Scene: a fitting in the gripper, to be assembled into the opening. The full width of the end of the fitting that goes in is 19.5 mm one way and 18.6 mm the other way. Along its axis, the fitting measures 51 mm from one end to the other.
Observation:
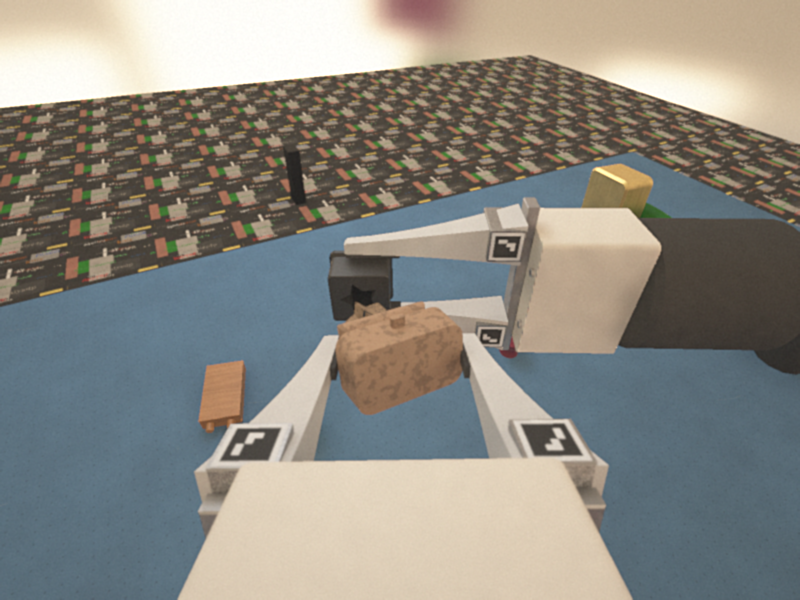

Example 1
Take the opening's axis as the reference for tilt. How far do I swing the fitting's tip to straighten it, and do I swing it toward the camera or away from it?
18°, toward the camera

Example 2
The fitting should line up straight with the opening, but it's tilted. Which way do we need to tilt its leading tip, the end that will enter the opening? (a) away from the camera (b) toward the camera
b

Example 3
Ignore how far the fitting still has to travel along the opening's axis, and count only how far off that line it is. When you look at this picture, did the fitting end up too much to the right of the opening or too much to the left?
right

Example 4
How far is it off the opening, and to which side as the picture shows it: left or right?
2.5 mm to the right

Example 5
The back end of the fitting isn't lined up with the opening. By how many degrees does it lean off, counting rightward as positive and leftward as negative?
+24°

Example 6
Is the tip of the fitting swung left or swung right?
It's swung left.
